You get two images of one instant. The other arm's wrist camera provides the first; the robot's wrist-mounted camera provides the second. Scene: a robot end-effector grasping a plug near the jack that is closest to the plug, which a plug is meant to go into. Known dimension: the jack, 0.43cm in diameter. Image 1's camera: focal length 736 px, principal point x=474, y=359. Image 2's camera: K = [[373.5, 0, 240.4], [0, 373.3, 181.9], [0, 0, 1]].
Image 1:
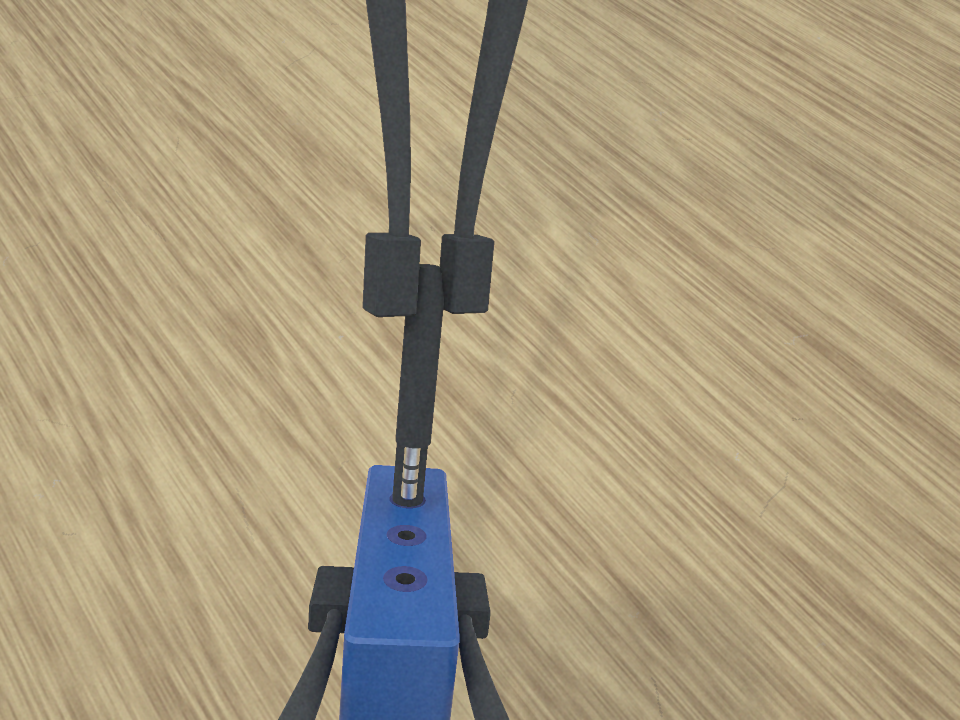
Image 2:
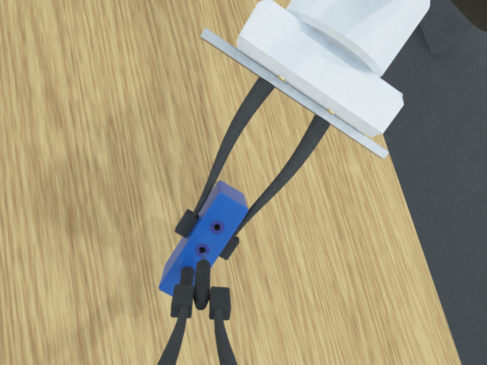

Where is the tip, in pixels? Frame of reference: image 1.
x=408, y=497
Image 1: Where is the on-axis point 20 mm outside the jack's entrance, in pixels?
x=413, y=457
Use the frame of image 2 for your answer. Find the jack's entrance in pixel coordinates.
x=202, y=250
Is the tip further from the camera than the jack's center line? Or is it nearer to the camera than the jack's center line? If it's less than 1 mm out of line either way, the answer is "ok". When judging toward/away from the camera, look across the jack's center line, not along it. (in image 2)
nearer
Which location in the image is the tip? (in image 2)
x=204, y=255
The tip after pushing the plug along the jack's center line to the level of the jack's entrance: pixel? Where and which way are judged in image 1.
x=404, y=540
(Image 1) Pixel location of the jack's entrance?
x=406, y=535
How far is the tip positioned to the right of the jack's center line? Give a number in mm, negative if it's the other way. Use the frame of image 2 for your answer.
1.4
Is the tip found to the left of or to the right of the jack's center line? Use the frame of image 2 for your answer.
right
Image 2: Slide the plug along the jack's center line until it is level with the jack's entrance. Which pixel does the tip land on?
x=204, y=247
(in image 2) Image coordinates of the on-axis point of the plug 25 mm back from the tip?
x=202, y=275
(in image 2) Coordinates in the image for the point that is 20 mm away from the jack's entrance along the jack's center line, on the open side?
x=201, y=264
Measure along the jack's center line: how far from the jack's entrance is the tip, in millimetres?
11.1 mm
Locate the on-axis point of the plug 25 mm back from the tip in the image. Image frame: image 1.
x=417, y=394
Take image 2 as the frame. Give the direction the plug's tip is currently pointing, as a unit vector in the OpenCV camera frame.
[-0.07, -0.24, 0.97]
